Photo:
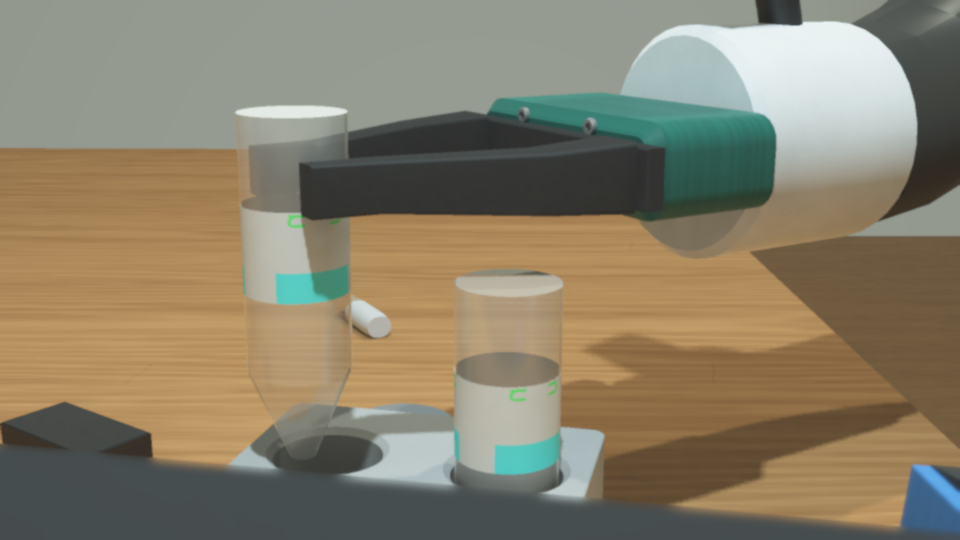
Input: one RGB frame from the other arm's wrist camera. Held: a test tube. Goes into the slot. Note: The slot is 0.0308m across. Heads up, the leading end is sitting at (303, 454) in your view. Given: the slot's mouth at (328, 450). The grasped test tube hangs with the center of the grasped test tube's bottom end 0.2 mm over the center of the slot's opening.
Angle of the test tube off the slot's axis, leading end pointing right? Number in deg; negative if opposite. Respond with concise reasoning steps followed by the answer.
Leading end at (303, 454)
50 mm back along its center line: (297, 279)
If it were straight, that would be at (296, 279)
The difference has a component of 0.7 px right
At about 3.81 px/mm, that's 0.7 / 3.81 = 0.2 mm
Its top leans asin(0.2 / 50) = 0° that way
Answer: 0
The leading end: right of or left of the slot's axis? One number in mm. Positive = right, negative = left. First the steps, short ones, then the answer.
Leading end at (303, 454), slot at (328, 450)
Gap along the axis ≈ 0.2 mm
Pushed straight in, it lands at (303, 454)
Its miss has a component of 25.1 px left
Scale that way ≈ 3.63 px/mm
Offset = 25.1 / 3.63 = 6.9 mm
Answer: -6.9
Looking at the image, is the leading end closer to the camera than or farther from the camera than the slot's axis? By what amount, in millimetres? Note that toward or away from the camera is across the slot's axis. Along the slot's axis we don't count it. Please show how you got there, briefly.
Leading end at (303, 454), slot at (328, 450)
Gap along the axis ≈ 0.2 mm
Pushed straight in, it lands at (303, 454)
Its miss has a component of 3.3 px closer to the camera
Scale that way ≈ 1.44 px/mm
Offset = 3.3 / 1.44 = 2.3 mm
Answer: closer, 2.3 mm
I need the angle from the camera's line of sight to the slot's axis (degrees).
67°
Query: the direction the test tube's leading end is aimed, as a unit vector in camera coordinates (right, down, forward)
[-0.01, 0.97, 0.25]
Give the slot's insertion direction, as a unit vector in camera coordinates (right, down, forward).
[0.00, 0.97, 0.25]
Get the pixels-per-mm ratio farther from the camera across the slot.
1.4
